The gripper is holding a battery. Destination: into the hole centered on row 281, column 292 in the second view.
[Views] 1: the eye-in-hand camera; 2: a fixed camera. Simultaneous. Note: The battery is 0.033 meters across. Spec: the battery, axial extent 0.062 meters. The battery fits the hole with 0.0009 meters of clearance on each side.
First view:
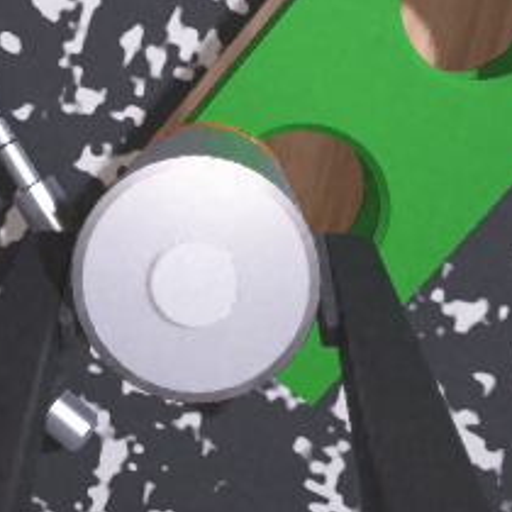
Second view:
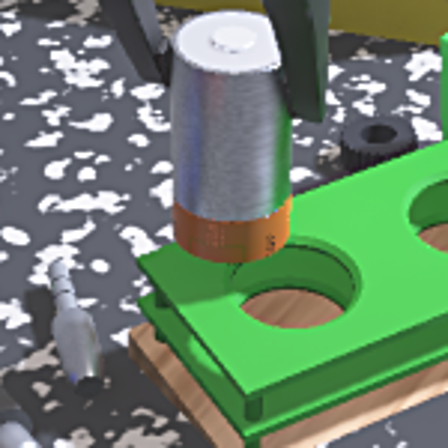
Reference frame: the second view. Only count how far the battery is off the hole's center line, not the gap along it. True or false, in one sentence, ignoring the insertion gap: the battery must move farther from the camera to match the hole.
False, it must not move farther from the camera.

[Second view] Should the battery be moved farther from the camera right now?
No

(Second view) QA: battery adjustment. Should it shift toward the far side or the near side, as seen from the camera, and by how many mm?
Near side, 10.9 mm

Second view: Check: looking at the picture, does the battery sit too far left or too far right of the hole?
Too far left

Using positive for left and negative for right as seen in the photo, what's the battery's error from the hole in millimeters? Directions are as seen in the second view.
+17.7 mm

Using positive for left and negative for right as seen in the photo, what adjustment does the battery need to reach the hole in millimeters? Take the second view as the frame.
-17.7 mm

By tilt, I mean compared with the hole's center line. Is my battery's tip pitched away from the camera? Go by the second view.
No.

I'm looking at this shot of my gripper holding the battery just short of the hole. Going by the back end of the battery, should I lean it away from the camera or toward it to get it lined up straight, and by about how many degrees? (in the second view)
Toward the camera, 6.3°

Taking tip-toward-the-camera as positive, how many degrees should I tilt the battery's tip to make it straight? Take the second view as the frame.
-6.3 degrees
